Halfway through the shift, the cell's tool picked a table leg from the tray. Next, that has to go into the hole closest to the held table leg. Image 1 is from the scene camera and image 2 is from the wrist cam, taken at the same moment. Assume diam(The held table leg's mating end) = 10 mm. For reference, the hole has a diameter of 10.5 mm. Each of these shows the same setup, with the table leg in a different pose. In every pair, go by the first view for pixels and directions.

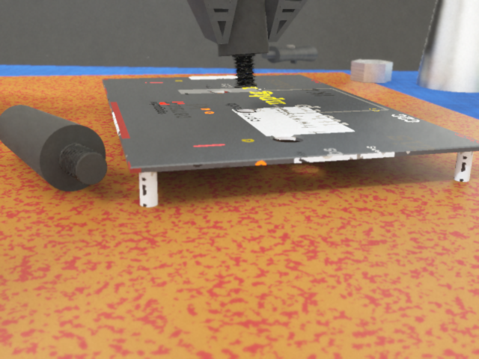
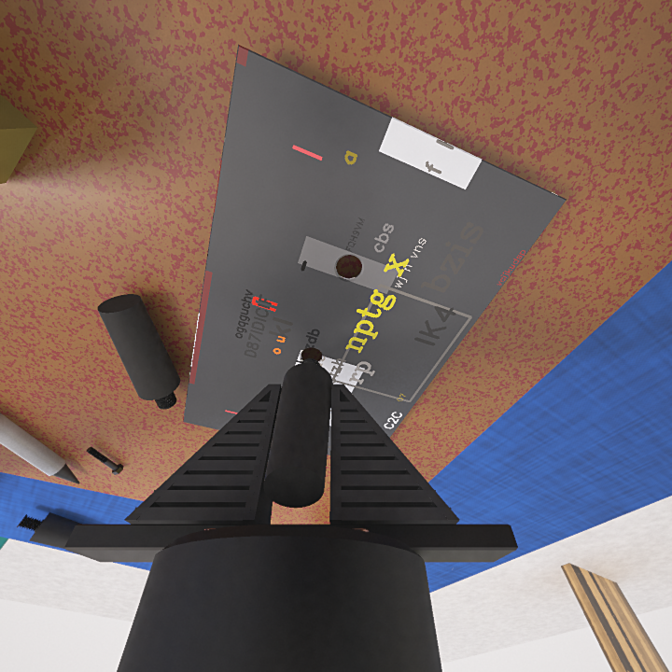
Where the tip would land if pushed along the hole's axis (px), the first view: [245, 109]

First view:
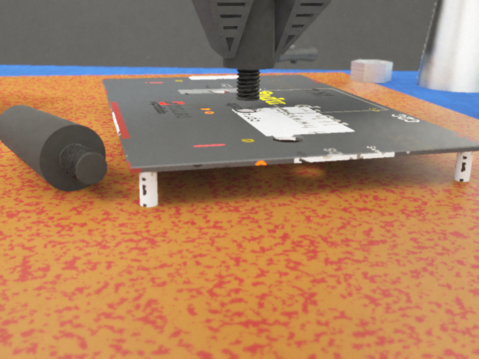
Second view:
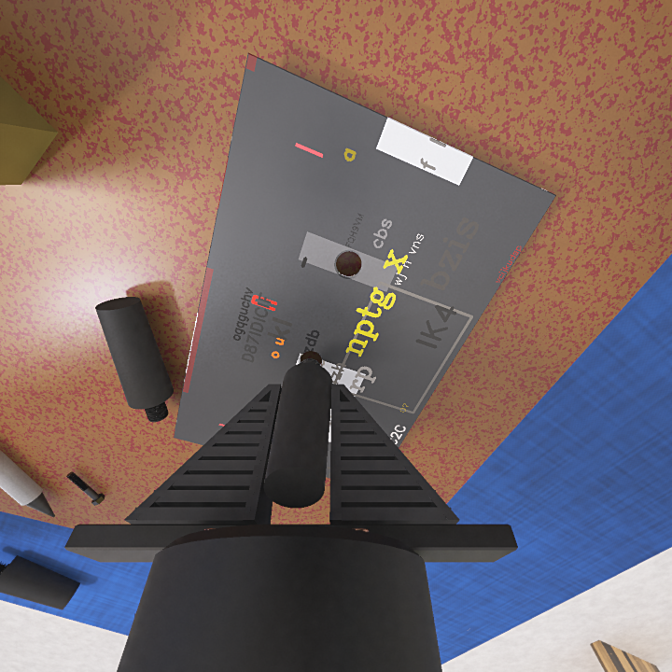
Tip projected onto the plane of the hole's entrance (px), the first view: [247, 110]
